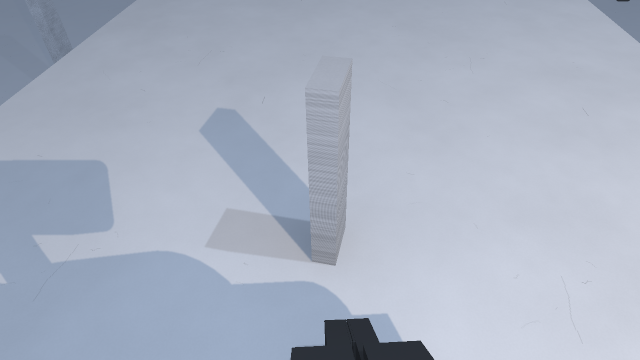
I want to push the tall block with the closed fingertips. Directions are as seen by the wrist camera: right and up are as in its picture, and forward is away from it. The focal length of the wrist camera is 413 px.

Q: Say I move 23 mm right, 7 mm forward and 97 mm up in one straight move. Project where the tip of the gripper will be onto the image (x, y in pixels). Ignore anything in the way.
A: (401, 86)

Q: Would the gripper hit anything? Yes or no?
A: No

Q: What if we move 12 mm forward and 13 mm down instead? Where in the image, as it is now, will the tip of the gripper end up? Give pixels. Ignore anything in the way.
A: (345, 352)
